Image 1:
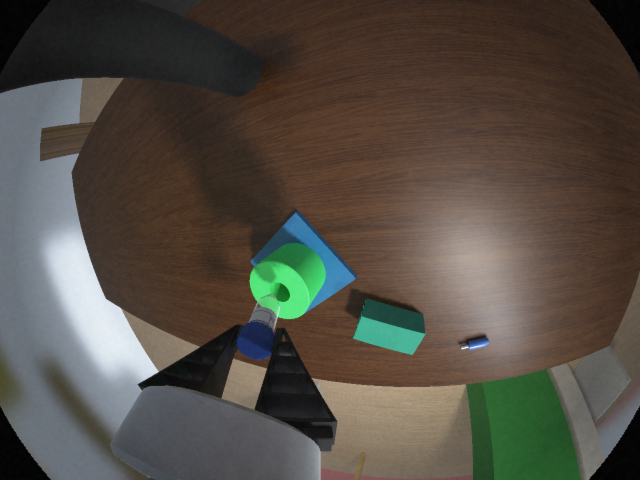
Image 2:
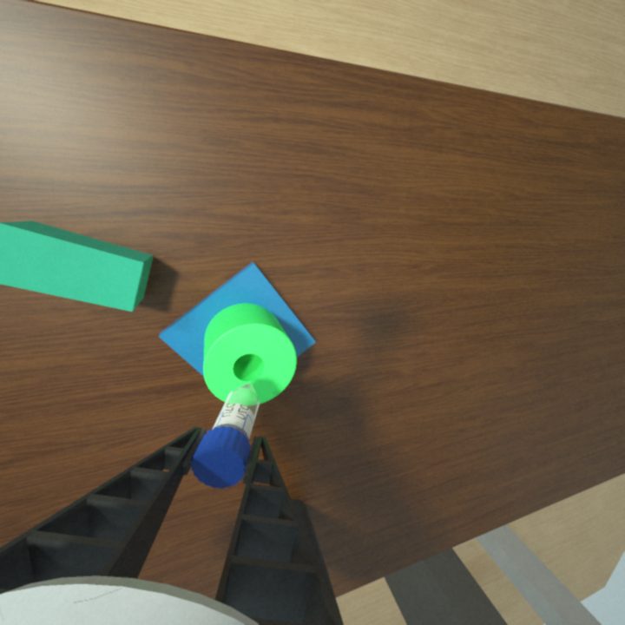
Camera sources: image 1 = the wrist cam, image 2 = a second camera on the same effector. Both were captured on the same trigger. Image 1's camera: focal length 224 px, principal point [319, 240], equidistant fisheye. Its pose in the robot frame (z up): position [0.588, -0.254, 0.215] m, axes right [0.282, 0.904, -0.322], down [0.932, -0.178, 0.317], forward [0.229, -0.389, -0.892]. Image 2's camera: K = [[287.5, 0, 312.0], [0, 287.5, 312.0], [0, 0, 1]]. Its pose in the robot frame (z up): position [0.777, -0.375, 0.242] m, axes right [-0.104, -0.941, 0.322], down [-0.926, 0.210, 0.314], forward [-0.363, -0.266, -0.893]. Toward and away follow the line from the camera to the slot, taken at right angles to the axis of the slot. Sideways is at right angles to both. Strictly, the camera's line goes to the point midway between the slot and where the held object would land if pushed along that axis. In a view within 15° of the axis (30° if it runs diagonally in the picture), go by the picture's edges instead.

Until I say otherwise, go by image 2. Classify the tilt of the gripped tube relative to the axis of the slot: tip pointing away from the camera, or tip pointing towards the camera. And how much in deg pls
Away, 4 degrees

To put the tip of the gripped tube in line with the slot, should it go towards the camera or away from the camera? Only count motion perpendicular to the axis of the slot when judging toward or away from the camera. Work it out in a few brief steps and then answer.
Image 2: tip at [249, 386], slot at [248, 367]
Image 1: tip at [272, 295], slot at [279, 292]
Let g be the gap along the axis, d the offset away from image 2's camera, and s the offset to the right in image 2
s ≈ -2.6 mm
In image 2 it looks 11.9 mm out along the axis: 0.5 g + 0.87 d + 0.01 s = 11.9
In image 1 it looks 6.4 mm out along the axis: 0.69 g - 0.39 d + 0.61 s = 6.4
Solving: g = 14.6 mm, d = 5.3 mm
Answer: Towards

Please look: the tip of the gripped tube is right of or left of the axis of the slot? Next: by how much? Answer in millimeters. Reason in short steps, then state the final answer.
Tip at [249, 386], slot at [248, 367]
Gap along the axis ≈ 14.6 mm
Pushed straight in, it lands at [246, 375]
Its miss has a component of 3.8 px left
Scale that way ≈ 1.46 px/mm
Offset = 3.8 / 1.46 = 2.6 mm
Answer: Left, 2.6 mm

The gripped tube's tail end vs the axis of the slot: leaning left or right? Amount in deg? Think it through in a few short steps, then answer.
Tip at [249, 386]
50 mm back along its center line: [228, 440]
If it were straight, that would be at [261, 439]
The difference has a component of 32.9 px left
At about 2.08 px/mm, that's 32.9 / 2.08 = 15.8 mm
Its tail end leans asin(15.8 / 50) = 18° that way, so its tip points right
Answer: Left, 18 degrees
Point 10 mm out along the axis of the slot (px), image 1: [274, 297]
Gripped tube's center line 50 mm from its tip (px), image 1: [259, 331]
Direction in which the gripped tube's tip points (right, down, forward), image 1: [0.00, -0.30, 0.95]
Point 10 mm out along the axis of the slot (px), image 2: [250, 374]
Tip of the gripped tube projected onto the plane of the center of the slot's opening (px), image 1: [279, 287]

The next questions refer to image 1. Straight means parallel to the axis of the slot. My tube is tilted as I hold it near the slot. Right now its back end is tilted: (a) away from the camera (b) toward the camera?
b
